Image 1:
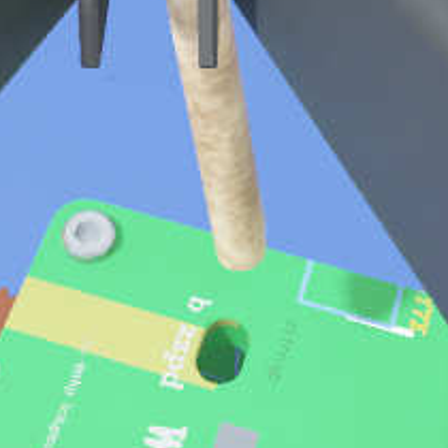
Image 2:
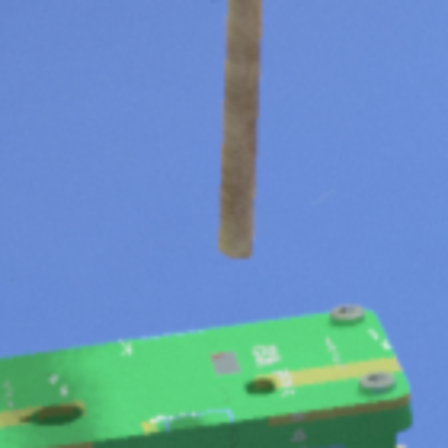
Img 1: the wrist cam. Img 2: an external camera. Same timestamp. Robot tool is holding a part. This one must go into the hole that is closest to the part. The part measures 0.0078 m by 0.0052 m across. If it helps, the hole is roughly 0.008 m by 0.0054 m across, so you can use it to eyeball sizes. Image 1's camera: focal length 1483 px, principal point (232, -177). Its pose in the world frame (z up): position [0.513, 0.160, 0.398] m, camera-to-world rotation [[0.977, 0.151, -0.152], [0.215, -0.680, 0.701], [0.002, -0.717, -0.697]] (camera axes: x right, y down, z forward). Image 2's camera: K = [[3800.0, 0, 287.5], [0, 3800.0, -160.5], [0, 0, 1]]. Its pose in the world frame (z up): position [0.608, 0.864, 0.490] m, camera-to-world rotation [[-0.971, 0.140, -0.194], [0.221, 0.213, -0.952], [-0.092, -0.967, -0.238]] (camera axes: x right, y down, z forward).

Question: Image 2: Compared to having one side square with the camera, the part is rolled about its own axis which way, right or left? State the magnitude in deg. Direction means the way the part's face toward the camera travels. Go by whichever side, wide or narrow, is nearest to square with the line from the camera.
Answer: Unclear from this view: somewhere between 4.0 deg right and 38.0 deg right. A closer look or another angle would help.
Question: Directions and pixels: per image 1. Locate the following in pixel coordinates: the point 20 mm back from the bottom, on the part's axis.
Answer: (218, 115)
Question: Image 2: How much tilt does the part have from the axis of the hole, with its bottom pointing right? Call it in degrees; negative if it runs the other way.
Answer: -7.5
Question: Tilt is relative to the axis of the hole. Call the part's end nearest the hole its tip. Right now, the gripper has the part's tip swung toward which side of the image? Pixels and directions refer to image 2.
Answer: Left
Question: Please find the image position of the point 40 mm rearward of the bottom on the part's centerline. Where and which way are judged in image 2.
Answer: (243, 35)
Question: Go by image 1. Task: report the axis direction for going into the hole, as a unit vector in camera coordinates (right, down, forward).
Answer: [0.00, 0.72, 0.70]
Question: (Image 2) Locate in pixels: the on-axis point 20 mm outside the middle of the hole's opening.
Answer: (249, 281)
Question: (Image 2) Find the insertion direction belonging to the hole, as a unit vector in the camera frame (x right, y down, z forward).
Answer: [0.09, 0.97, 0.24]
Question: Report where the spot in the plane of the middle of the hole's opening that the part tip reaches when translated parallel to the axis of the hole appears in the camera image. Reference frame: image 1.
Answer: (239, 354)
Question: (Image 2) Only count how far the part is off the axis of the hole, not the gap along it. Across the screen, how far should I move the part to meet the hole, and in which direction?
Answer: 2 mm to the right
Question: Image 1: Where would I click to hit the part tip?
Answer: (241, 238)
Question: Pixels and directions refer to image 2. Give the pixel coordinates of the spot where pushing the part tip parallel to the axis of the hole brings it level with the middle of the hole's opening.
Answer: (249, 388)
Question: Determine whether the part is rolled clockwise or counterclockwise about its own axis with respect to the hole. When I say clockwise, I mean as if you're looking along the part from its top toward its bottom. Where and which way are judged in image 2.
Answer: Counterclockwise
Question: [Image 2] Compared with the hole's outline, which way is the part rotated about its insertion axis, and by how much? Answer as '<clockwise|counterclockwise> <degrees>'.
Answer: counterclockwise 17.2
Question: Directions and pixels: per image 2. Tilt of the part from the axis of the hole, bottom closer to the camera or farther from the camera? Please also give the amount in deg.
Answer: Farther, 1.3 deg
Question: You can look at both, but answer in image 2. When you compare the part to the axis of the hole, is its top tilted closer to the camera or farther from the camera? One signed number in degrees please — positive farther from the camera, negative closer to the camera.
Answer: -1.3
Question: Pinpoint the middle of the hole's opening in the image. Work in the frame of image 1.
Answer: (223, 349)
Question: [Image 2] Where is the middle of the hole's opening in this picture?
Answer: (260, 386)
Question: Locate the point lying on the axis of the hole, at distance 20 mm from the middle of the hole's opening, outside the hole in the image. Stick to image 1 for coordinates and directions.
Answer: (222, 261)
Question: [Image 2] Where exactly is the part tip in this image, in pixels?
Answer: (235, 251)
